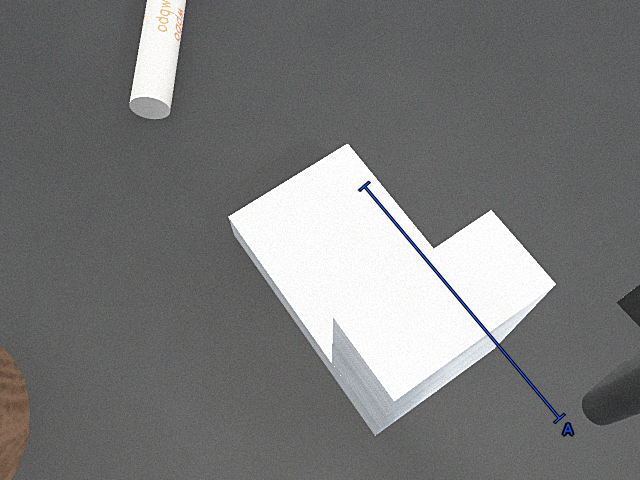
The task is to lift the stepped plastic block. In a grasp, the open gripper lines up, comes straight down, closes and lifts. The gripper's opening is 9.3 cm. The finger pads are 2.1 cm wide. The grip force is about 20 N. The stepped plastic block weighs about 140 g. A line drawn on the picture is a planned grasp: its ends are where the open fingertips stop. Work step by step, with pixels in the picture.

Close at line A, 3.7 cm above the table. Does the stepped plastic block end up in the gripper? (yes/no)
Open fingertips: [364, 186] and [559, 418]
Way in: clear.
The fingers overlap it by 3.4 cm from their tips.
Width at the pads: 2.5 cm
Once gripped, the pads press on it head-on.
Weight: about 140 g
Center of mass: [391, 302], 2.2 cm horizontally from the middle of where it's gripped
The pads can hold that.
Answer: yes
